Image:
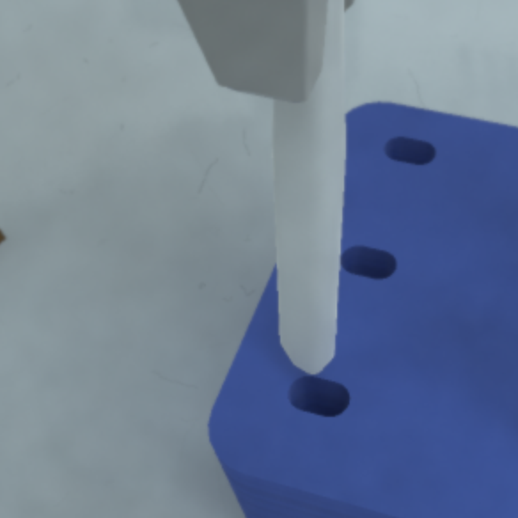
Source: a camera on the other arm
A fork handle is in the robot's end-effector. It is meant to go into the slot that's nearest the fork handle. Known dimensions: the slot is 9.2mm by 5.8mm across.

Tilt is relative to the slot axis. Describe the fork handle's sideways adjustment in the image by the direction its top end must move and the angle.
Left, 6°

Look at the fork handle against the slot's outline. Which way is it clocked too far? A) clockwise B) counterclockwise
A

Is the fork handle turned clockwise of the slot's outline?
Yes.

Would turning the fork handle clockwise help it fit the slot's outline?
No.

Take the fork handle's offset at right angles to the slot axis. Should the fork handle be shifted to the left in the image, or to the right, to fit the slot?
It should be shifted to the right.

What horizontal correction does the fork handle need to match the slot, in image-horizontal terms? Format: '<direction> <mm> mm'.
right 0.9 mm

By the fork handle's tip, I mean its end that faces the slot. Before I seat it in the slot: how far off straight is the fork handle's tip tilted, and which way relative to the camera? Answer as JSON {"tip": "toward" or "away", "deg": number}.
{"tip": "toward", "deg": 5}

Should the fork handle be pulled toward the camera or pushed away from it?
pulled

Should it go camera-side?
Yes.
